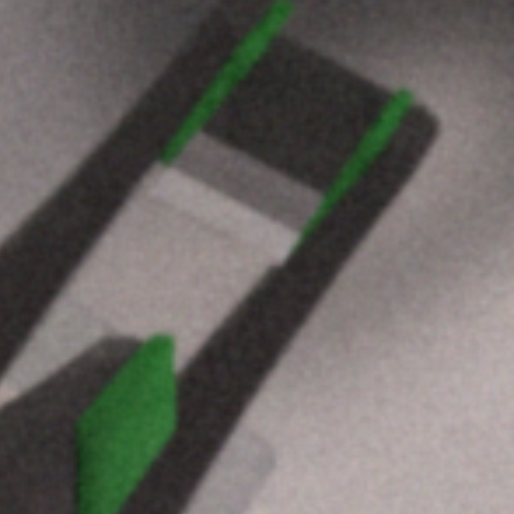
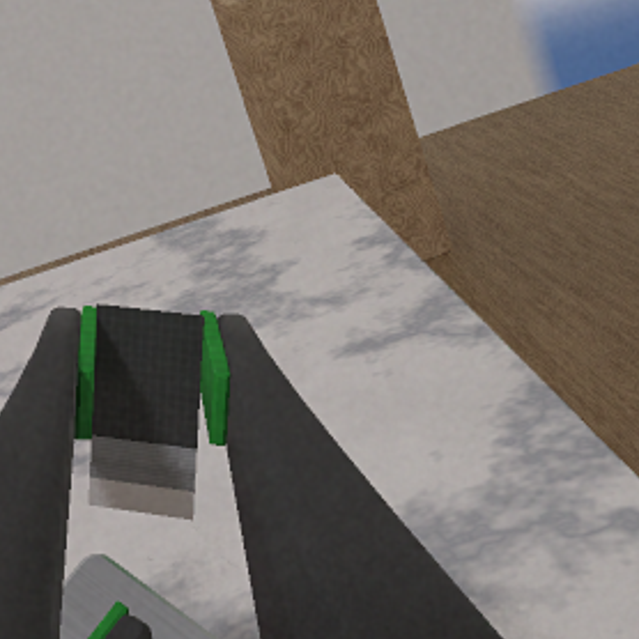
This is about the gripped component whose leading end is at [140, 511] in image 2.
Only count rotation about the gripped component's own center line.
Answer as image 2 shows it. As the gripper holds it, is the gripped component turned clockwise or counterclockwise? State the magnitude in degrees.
Clockwise, 13°
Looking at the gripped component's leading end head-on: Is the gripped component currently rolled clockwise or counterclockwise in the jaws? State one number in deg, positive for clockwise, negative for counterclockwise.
-13
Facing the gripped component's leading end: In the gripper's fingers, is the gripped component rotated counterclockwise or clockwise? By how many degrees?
Counterclockwise, 13°
